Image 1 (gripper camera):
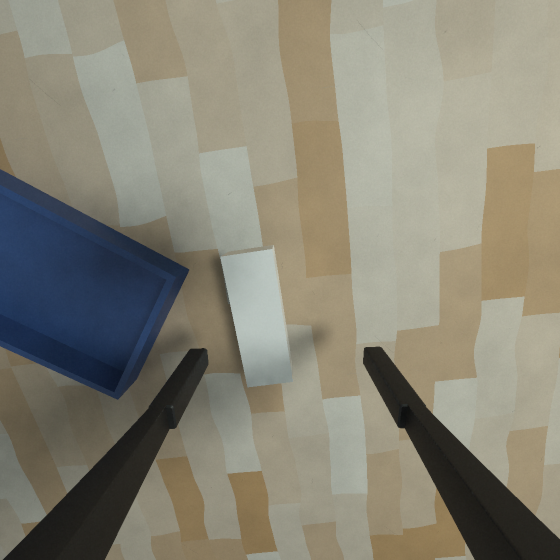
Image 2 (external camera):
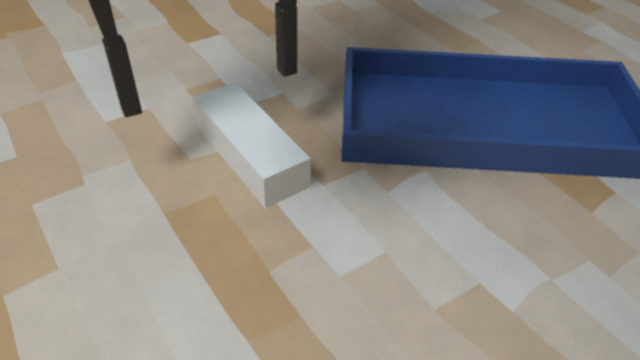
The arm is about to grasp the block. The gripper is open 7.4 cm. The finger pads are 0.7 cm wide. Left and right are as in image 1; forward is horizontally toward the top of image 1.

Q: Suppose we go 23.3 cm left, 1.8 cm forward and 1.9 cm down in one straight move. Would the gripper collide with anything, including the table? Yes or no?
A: No
